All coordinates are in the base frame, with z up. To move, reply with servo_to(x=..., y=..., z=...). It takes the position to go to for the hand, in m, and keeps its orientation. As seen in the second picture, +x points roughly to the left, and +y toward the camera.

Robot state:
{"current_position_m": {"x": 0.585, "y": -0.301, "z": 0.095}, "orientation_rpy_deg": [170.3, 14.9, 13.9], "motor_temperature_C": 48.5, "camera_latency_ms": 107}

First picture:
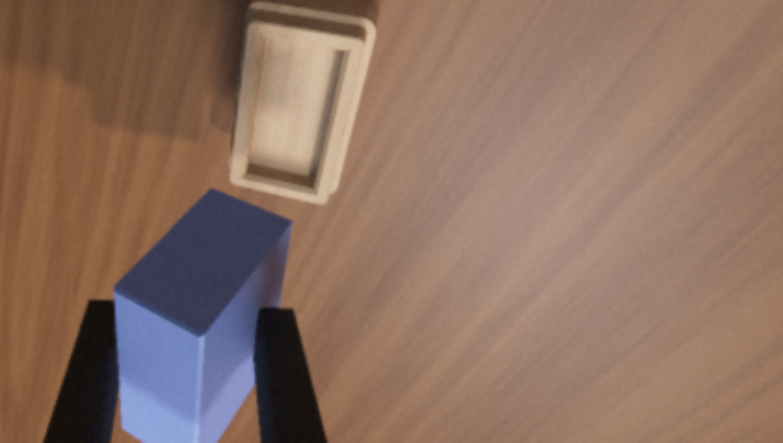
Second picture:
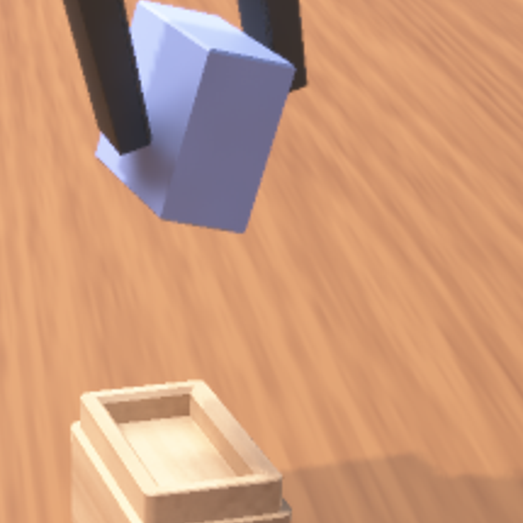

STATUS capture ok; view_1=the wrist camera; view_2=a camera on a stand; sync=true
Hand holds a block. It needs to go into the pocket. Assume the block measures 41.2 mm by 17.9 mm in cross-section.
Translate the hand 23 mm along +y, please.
servo_to(x=0.585, y=-0.278, z=0.095)

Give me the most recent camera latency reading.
107 ms

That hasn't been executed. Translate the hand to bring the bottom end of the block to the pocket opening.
servo_to(x=0.583, y=-0.290, z=0.048)
